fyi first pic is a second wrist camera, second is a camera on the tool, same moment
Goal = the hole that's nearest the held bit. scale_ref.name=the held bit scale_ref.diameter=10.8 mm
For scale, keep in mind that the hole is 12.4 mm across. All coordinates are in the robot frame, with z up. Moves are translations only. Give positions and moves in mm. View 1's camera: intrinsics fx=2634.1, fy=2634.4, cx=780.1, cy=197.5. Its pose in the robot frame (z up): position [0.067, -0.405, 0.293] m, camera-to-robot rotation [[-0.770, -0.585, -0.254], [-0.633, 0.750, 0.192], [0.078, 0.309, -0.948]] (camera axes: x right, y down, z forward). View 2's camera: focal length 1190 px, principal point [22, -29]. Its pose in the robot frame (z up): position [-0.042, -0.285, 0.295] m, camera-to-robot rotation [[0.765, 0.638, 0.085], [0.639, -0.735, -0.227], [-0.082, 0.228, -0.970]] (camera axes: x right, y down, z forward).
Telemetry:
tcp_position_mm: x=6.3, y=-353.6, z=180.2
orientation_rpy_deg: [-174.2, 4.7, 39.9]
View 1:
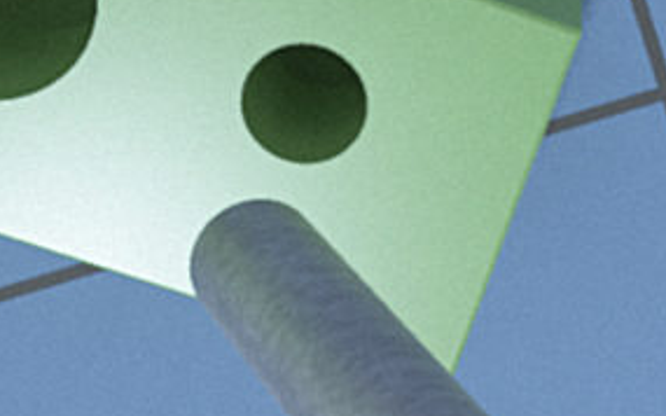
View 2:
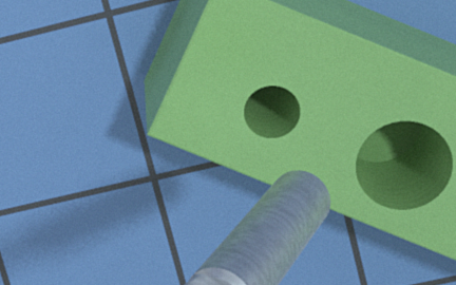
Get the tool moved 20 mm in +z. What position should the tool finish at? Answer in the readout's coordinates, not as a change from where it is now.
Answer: x=6.3, y=-353.6, z=200.2
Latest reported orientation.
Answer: [-174.2, 4.7, 39.9]
